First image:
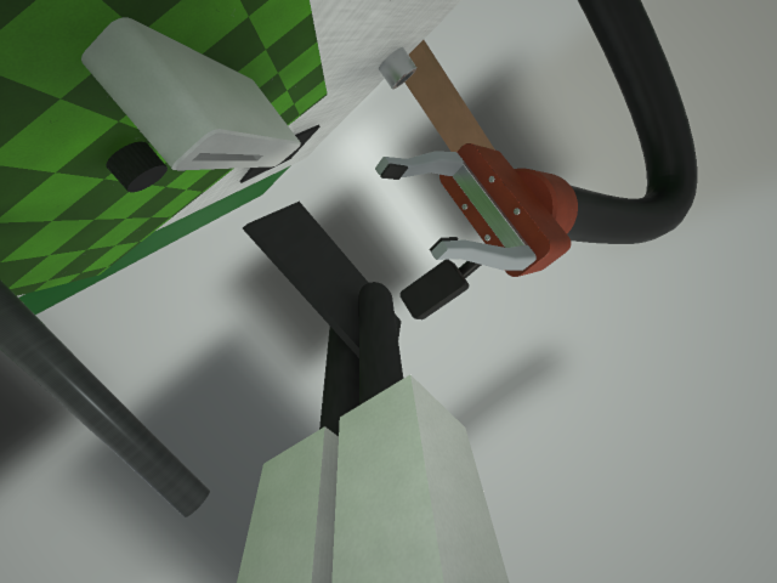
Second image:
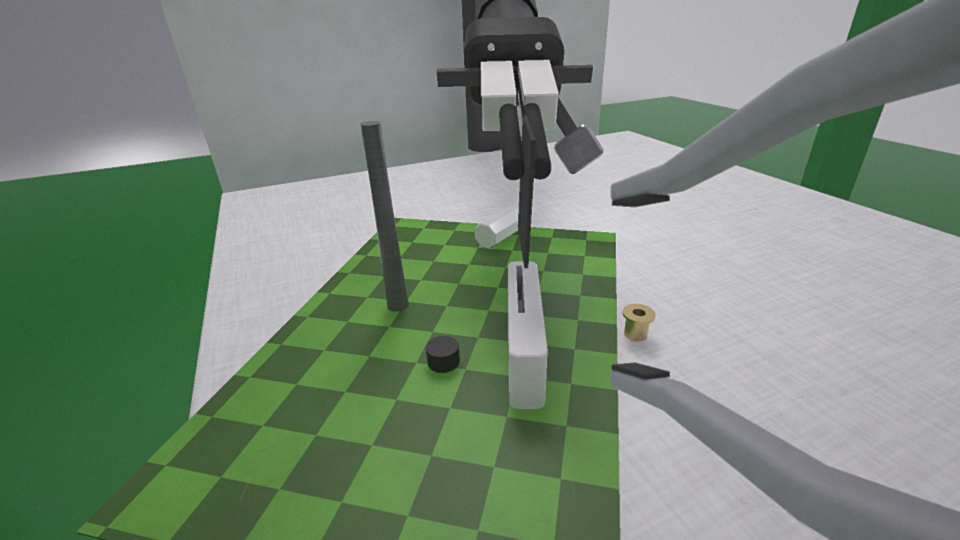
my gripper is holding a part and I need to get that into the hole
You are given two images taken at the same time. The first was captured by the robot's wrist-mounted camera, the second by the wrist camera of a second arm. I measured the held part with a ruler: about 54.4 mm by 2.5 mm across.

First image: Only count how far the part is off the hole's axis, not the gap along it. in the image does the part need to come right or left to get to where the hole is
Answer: right
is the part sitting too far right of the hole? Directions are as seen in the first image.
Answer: no
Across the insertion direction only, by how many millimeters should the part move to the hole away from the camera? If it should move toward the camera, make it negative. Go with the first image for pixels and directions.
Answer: +6.8 mm
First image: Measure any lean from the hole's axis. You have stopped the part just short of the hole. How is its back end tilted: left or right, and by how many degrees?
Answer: Right, 2°
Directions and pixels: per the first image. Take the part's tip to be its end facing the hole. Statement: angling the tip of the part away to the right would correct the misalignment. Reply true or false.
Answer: true
